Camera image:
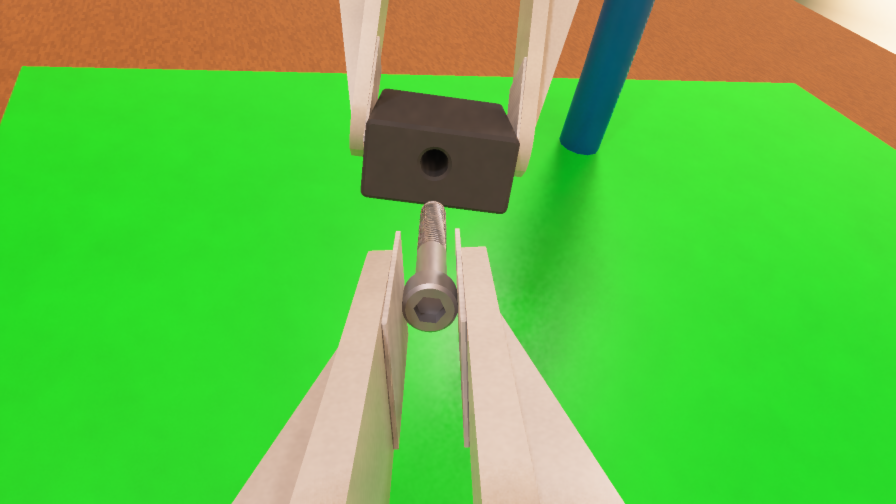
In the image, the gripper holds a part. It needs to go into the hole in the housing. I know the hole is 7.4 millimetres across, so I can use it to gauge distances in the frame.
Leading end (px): (433, 212)
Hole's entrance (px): (434, 164)
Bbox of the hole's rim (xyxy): [420, 149, 448, 177]
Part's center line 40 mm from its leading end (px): (430, 297)
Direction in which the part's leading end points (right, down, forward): [0.00, -0.43, 0.90]
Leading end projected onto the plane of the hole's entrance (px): (433, 184)
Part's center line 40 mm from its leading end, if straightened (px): (430, 297)

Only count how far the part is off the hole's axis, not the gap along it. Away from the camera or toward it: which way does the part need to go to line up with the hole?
toward

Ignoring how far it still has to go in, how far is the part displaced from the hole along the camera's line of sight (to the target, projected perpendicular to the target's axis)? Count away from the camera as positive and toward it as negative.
+5.5 mm
